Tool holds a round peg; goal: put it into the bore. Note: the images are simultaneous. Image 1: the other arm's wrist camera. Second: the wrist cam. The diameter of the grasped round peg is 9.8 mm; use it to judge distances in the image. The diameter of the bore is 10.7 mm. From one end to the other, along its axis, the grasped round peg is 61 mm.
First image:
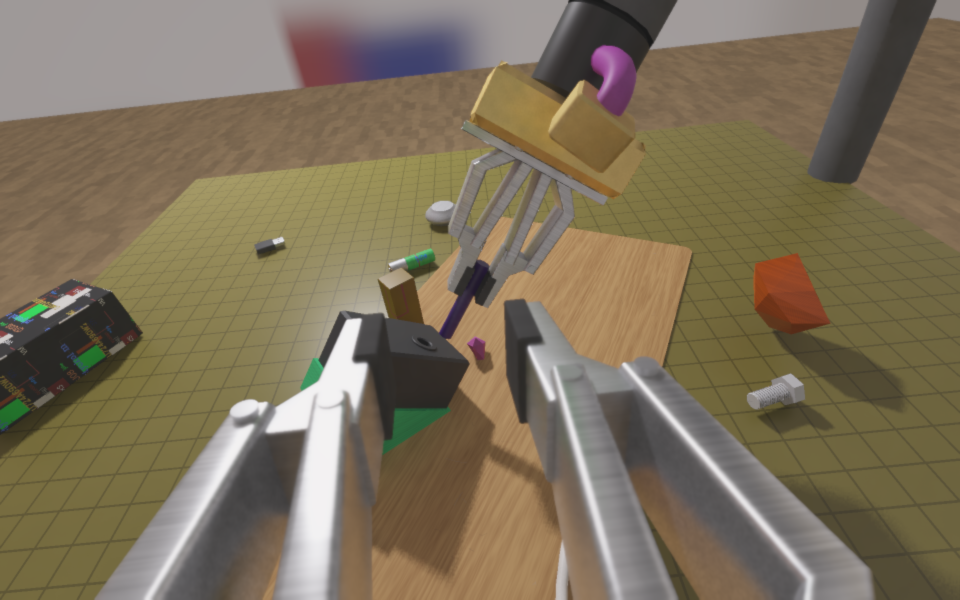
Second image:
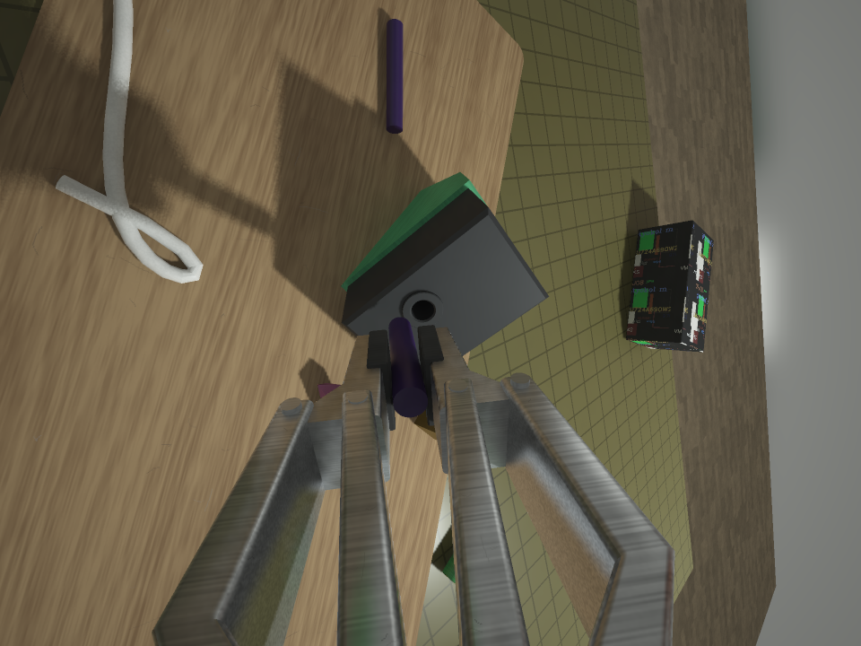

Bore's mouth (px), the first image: x=424, y=342
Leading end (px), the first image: x=445, y=334
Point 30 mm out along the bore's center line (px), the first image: x=442, y=305
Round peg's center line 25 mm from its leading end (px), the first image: x=460, y=306
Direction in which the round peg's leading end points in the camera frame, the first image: [-0.44, 0.81, 0.39]
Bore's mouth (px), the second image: x=422, y=311
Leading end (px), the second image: x=399, y=327
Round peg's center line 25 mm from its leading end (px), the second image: x=403, y=350
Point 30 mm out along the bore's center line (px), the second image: x=430, y=348
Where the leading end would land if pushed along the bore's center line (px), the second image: x=398, y=315
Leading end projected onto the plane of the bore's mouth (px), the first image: x=439, y=347
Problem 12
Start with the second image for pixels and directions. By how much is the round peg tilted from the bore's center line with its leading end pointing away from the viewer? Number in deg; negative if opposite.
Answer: +11.1
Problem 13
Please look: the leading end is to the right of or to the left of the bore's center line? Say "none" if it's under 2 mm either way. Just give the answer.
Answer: Left
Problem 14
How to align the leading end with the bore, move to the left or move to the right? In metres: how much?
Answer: 0.0113 m right
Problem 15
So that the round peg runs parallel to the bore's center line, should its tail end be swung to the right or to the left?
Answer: Left
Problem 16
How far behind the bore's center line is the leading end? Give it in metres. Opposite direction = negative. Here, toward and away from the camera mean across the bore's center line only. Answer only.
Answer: +0.0005
